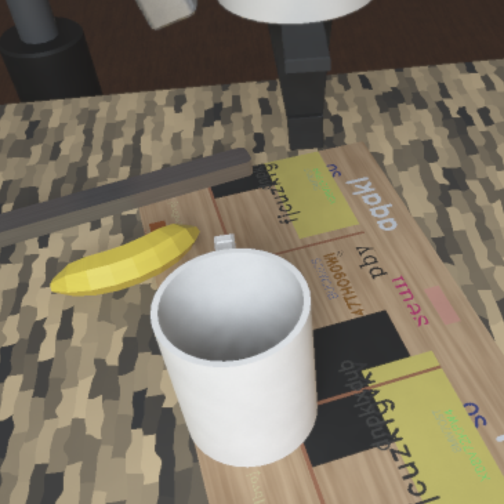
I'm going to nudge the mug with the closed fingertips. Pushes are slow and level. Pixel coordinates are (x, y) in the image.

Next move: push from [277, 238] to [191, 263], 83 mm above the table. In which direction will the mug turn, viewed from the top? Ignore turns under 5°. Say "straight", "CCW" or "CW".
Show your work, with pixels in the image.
In the image, it goes mostly left.
The center of mass is at [242, 359]. Projected to the push's height, it's at [233, 313].
The push's line passes above the center of mass.
Pushing left, above the center of mass, turns it counterclockwise.
Answer: CCW
